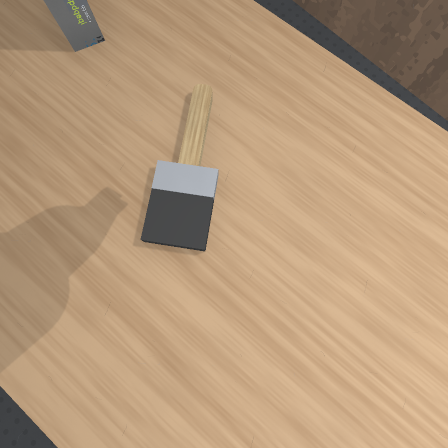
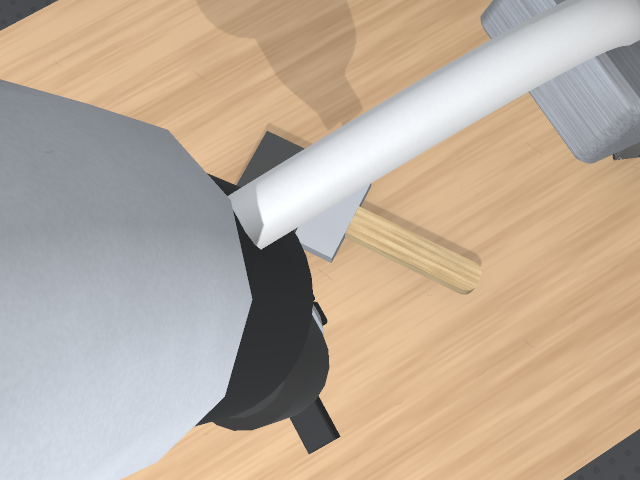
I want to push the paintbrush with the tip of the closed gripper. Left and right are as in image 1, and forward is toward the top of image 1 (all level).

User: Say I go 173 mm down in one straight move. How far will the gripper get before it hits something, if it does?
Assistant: All the way
